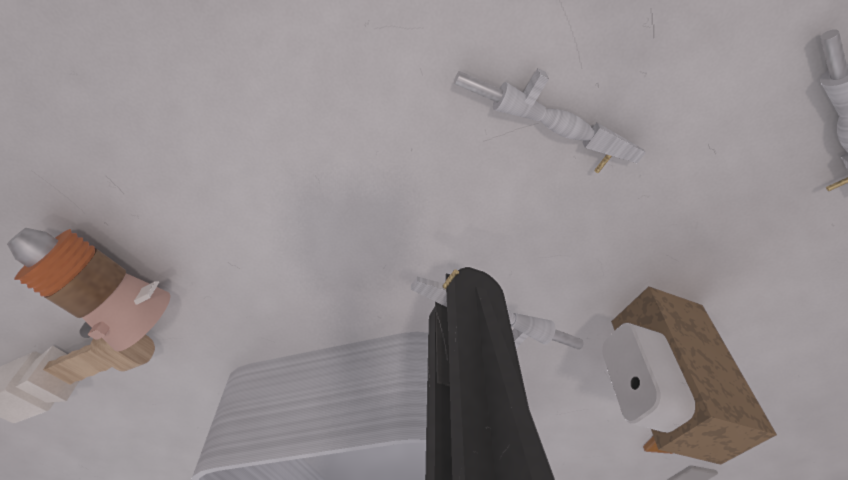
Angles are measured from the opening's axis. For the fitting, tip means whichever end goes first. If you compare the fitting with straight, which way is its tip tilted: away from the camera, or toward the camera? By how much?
Away from the camera, 2.9 degrees

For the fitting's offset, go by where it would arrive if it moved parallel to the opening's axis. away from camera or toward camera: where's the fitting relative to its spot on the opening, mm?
away from camera, 4 mm

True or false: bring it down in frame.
True

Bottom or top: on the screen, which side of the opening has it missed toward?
top

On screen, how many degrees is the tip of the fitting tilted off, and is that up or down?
3.1°, down

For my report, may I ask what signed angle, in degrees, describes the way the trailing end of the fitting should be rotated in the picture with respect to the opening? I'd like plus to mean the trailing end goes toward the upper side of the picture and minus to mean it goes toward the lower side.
-3.1°

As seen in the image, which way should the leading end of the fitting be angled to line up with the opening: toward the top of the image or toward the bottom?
top
